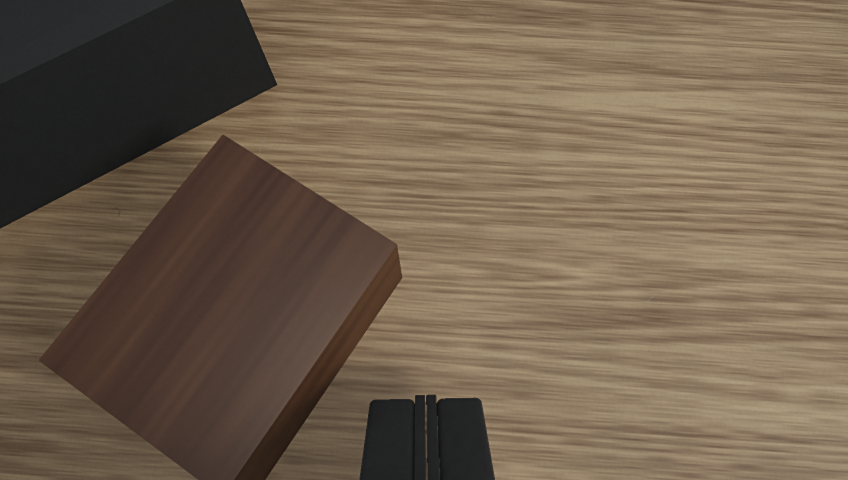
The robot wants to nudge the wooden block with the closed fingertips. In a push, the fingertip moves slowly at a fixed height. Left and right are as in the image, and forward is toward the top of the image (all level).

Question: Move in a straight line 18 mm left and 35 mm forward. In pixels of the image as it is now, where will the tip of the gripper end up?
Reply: [350, 282]

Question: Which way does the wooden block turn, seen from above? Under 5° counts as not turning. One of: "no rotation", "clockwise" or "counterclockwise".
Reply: counterclockwise
